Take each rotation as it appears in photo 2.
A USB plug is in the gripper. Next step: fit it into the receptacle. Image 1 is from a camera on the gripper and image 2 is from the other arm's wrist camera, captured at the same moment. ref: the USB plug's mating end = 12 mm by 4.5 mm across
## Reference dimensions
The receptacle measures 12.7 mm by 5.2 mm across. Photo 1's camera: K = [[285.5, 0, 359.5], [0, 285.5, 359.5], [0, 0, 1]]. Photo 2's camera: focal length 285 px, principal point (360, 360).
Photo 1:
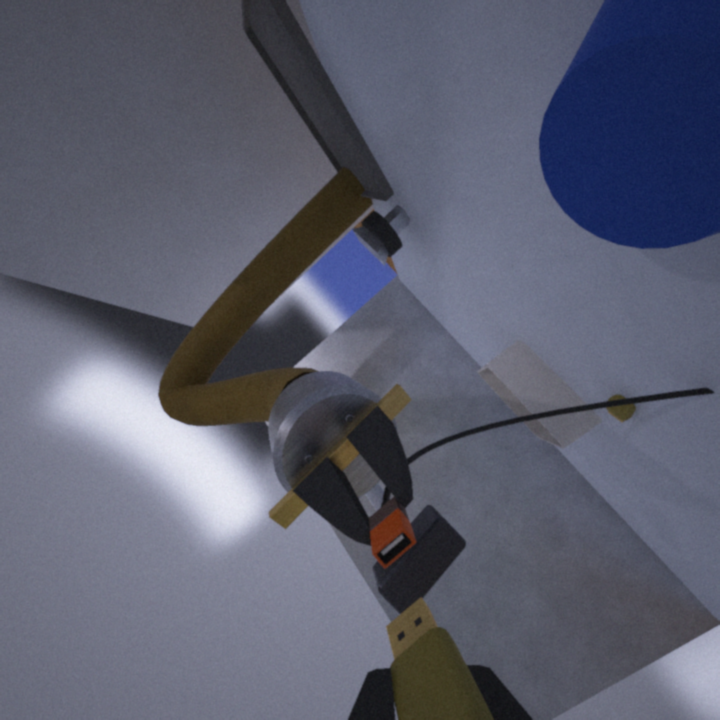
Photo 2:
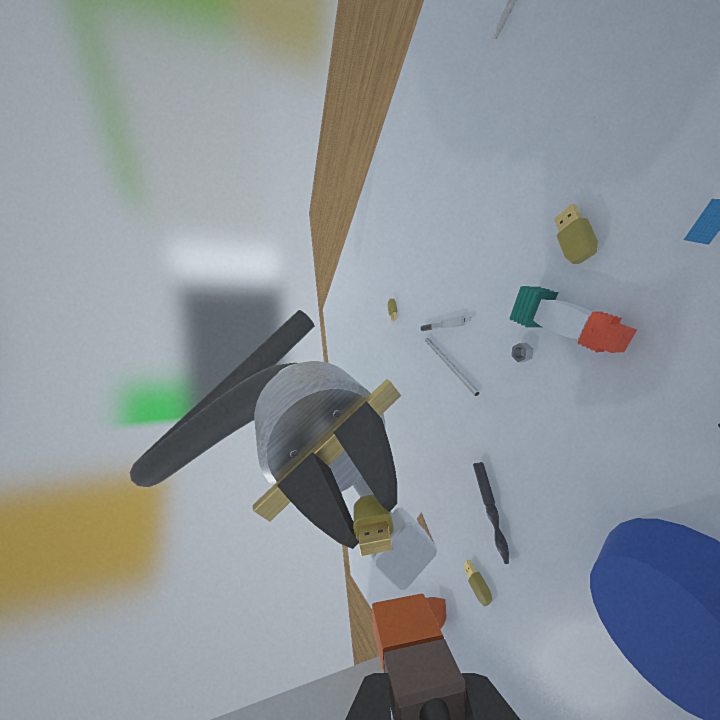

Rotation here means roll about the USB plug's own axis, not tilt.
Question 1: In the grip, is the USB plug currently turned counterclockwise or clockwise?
Clockwise
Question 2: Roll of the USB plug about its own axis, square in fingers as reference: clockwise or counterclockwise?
Clockwise
